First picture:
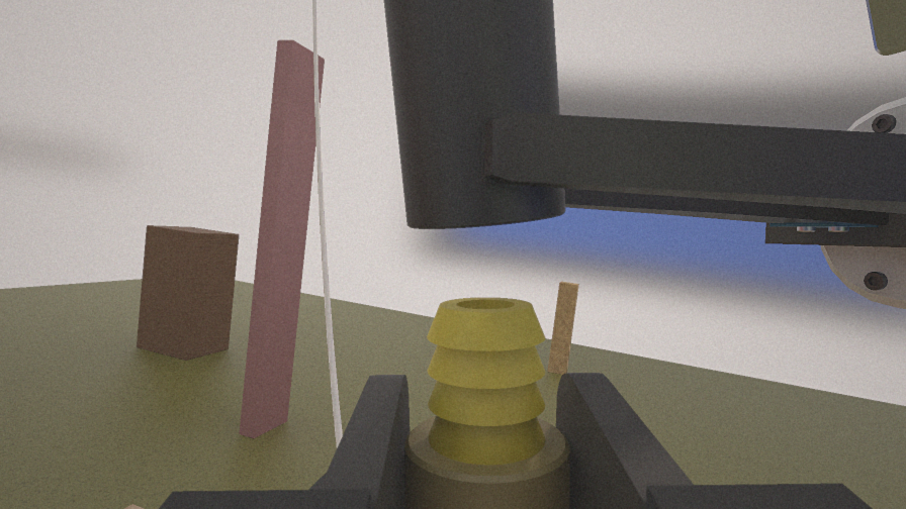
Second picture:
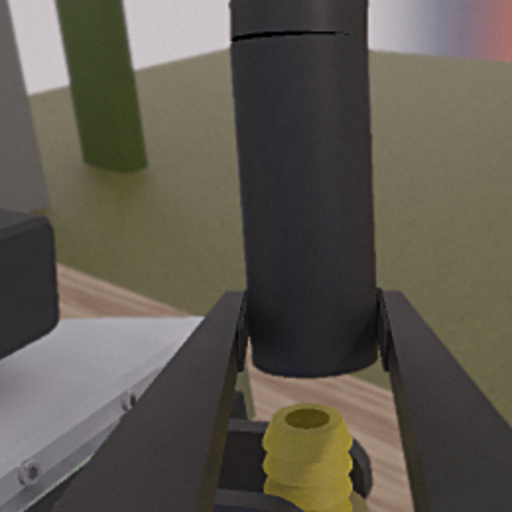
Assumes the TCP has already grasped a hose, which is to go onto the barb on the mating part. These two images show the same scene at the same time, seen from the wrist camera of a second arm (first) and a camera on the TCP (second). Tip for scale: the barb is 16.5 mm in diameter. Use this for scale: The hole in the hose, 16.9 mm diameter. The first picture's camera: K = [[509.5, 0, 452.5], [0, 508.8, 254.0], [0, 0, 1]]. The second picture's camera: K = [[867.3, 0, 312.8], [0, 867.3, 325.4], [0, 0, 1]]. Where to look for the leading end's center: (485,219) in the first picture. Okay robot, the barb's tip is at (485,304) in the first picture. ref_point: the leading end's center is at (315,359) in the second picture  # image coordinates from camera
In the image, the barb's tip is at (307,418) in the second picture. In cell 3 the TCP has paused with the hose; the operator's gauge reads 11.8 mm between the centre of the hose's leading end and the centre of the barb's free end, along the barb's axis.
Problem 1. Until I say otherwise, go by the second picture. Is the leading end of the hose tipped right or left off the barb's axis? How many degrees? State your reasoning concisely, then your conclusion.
Leading end at (315,359)
50 mm back along its center line: (299,61)
If it were straight, that would be at (311,60)
The difference has a component of 12.1 px left
At about 6.35 px/mm, that's 12.1 / 6.35 = 1.9 mm
Its rear end leans asin(1.9 / 50) = 2° that way, so its leading end points right
=> Right, 2 degrees
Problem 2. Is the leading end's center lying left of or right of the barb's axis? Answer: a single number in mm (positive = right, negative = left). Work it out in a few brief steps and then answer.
Leading end at (315,359), barb at (307,418)
Gap along the axis ≈ 11.8 mm
Pushed straight on, it lands at (316,420)
Its miss has a component of 9.0 px right
Scale that way ≈ 5.56 px/mm
Offset = 9.0 / 5.56 = 1.6 mm
=> 1.6
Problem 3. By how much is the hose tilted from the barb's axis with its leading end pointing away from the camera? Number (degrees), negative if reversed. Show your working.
If it were straight, the hose would be seen about 67° from end-on
It's seen about 73° from end-on
Its rear end leans 73 - 67 = 6° away from the camera, so its leading end points towards the camera
=> -6
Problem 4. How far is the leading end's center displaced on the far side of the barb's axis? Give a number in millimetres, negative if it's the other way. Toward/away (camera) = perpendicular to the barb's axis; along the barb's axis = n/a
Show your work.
The second picture: leading end at (315,359), barb at (307,418)
The first picture: leading end at (485,219), barb at (485,304)
Let g be the gap along the axis, d the offset away from the second picture's camera, and s the offset to the right in the second picture
s ≈ 1.6 mm
In the second picture it looks 10.2 mm out along the axis: 0.9 g + 0.44 d = 10.2
In the first picture it looks 0.0 mm across the axis (right is positive): -0.9 d - 0.44 s = 0.0
Solving: g = 11.7 mm, d = -0.8 mm
=> -0.8
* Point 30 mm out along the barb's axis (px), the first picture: (484,84)
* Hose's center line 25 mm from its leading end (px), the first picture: (470,34)
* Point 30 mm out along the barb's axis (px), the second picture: (304,257)
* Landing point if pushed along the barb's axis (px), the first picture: (485,302)
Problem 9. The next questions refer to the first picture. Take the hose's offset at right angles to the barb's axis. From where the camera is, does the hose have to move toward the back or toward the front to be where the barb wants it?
front
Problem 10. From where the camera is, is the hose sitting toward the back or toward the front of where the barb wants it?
back
